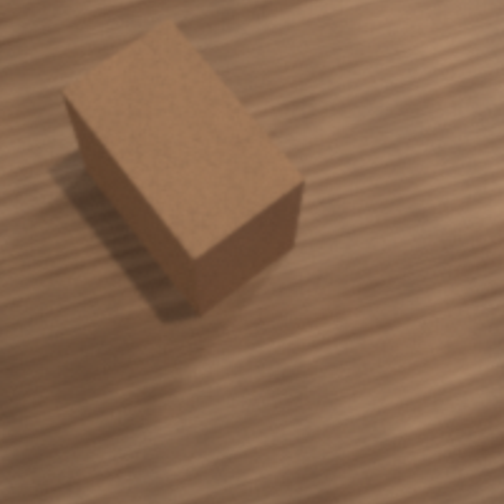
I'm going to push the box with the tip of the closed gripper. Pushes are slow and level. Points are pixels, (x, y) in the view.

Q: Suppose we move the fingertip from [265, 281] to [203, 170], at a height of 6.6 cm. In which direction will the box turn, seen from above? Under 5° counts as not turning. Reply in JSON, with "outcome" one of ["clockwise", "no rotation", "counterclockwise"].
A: {"outcome": "no rotation"}
